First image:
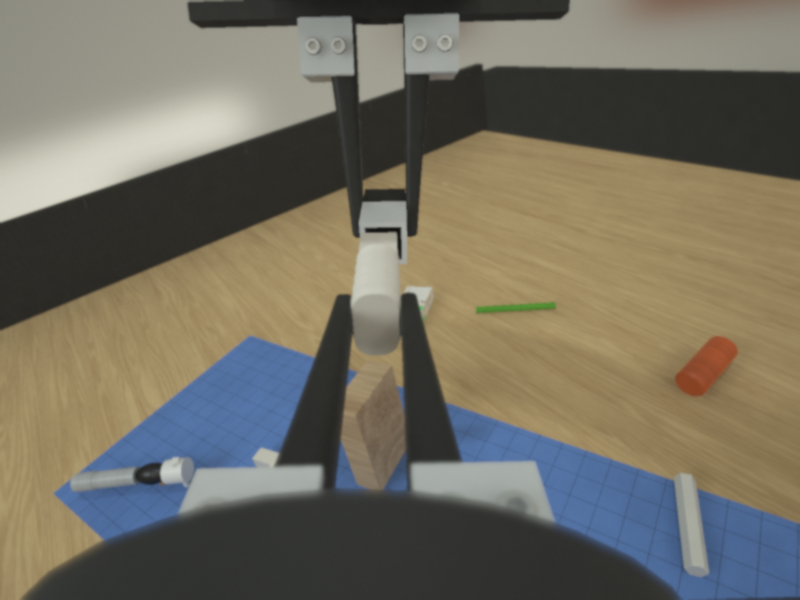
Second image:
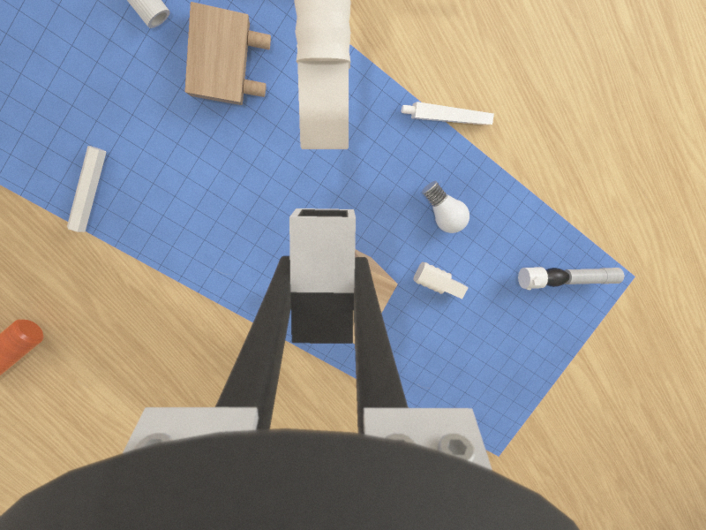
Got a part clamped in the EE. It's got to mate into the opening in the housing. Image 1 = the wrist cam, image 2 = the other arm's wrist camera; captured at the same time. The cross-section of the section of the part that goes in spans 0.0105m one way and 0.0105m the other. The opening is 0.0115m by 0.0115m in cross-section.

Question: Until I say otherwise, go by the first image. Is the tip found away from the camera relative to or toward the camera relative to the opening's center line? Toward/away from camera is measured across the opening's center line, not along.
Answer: Toward
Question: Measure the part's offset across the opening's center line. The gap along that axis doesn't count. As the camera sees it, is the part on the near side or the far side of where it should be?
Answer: the near side
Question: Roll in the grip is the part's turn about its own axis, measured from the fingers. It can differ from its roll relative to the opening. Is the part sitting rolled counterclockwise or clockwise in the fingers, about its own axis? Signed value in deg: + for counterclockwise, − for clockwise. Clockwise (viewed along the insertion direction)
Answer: 0
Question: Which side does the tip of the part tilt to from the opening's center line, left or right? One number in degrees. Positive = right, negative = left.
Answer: -1
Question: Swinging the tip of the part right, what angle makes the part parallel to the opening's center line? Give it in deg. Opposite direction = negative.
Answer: +1
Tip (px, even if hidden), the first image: (379, 248)
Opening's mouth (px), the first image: (383, 243)
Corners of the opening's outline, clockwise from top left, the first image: (365, 228), (400, 227), (401, 258), (367, 259)
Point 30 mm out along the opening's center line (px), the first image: (380, 290)
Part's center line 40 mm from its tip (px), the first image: (376, 320)
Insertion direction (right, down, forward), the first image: [0.00, -0.54, 0.84]
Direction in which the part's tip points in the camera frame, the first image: [-0.02, -0.51, 0.86]
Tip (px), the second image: (325, 148)
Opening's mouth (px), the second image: (323, 213)
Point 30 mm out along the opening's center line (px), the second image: (324, 85)
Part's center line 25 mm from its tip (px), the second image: (323, 26)
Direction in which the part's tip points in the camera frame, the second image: [0.00, 0.96, 0.30]
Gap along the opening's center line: 15.8 mm
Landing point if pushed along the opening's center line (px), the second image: (325, 216)
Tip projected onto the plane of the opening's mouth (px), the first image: (381, 227)
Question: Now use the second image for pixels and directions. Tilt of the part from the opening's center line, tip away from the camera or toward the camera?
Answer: Away
